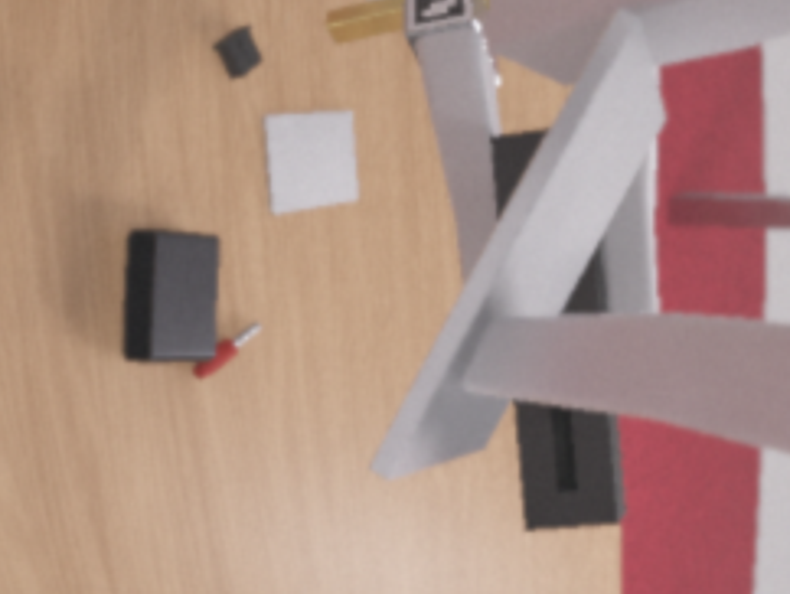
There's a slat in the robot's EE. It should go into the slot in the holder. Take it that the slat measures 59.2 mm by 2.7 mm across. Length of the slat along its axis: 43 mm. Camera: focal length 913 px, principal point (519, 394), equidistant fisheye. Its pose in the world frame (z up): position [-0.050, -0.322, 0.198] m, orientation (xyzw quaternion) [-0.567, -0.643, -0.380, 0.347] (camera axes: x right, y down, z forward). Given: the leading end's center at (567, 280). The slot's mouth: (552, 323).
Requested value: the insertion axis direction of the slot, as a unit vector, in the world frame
[0.00, 0.95, -0.30]

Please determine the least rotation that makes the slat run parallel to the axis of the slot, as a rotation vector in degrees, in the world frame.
[-2, -1, -3]

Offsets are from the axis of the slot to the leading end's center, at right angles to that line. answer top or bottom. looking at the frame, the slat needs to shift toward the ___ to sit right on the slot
bottom

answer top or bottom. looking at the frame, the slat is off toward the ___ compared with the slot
top

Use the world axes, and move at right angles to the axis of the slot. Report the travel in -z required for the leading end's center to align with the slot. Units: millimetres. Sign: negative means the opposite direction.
+4.8

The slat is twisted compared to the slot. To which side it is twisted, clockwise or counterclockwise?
Clockwise

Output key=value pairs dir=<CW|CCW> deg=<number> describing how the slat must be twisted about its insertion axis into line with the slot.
dir=CCW deg=35.0

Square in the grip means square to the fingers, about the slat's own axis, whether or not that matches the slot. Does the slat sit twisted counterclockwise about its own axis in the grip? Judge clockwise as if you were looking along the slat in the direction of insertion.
No

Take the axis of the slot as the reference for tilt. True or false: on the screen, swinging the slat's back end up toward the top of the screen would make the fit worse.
False

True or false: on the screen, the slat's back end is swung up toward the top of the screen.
False

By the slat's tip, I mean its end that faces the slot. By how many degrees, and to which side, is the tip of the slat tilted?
2.4° to the right

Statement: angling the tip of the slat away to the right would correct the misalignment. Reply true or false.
false

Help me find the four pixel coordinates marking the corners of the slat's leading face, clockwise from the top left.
(650, 111), (665, 119), (484, 449), (470, 441)

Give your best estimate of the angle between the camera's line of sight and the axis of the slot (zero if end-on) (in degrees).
10.5°

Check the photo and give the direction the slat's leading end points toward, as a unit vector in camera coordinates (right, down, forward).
[0.22, -0.02, 0.98]

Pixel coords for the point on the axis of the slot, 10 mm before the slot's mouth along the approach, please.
(544, 316)

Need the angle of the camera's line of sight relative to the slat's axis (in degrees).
11.2°

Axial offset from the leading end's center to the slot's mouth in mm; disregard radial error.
Can't tell exactly from nearly end-on: probably 7 to 24 mm. A look from the side would help.

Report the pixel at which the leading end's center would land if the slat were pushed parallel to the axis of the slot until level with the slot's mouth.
(583, 299)

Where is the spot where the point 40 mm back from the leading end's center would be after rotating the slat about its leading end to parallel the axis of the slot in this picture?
(522, 223)

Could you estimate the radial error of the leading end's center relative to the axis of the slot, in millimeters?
7.0 mm
